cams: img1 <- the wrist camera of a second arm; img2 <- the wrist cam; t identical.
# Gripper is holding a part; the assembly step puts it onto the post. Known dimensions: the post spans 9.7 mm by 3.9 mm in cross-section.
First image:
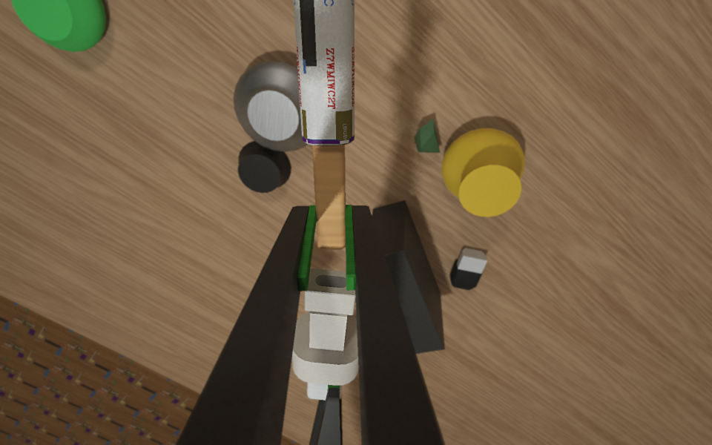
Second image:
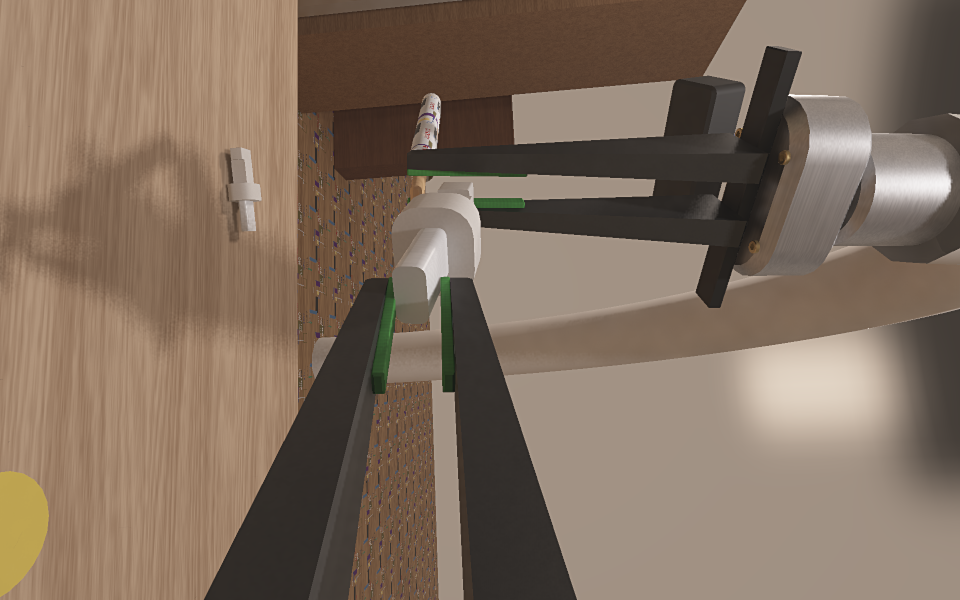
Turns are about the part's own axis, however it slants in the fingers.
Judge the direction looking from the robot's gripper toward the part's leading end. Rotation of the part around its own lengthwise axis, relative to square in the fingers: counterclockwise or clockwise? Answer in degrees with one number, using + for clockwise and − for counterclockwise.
-3
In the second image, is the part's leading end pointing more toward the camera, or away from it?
Away
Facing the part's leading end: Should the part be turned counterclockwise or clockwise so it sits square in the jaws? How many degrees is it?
3 deg counterclockwise
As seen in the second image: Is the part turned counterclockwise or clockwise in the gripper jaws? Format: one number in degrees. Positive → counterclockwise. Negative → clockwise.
3
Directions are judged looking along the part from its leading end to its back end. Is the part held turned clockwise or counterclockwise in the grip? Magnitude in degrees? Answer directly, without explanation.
3 deg clockwise
